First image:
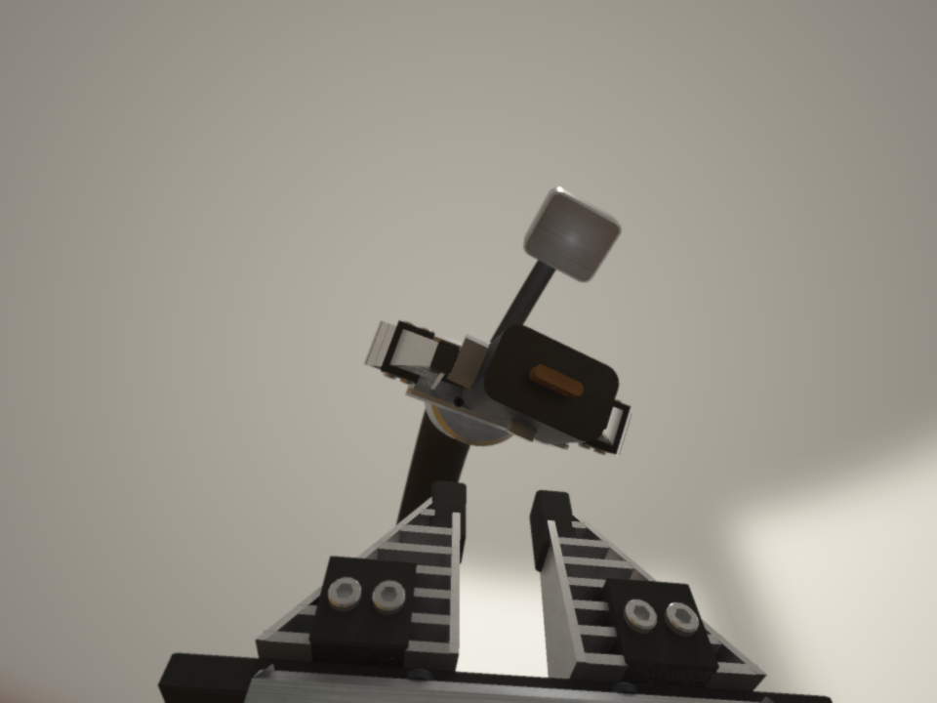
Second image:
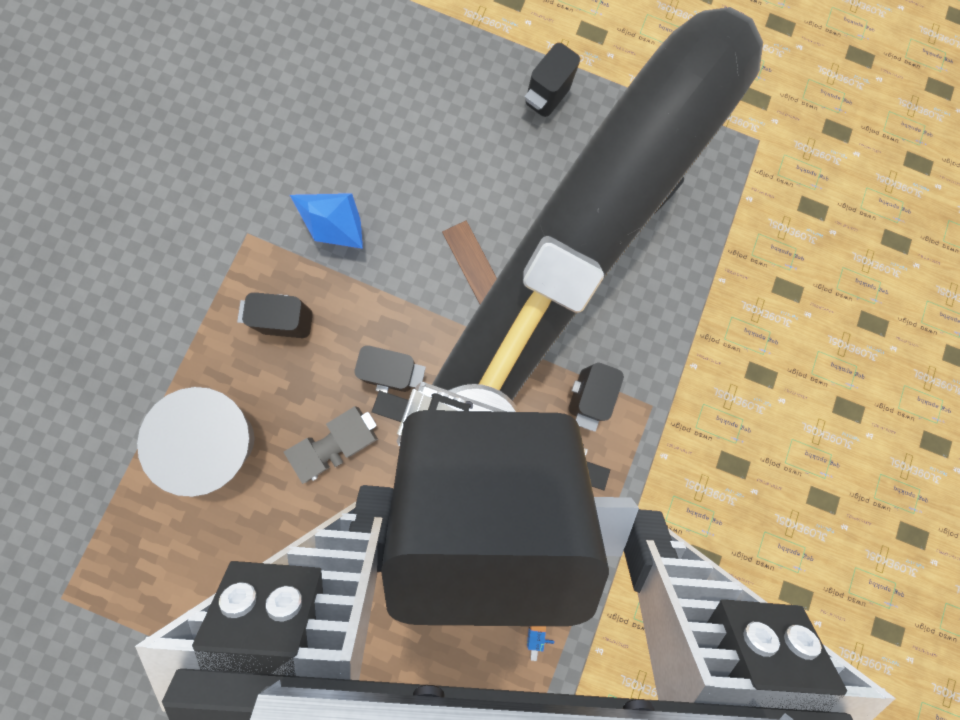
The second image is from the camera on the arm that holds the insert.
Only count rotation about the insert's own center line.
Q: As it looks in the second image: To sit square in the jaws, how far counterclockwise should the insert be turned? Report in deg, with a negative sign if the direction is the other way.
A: -5
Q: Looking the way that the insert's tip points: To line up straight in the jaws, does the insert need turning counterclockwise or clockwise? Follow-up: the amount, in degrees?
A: 5° clockwise
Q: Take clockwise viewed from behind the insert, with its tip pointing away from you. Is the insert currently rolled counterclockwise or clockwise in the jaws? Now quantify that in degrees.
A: 5° counterclockwise
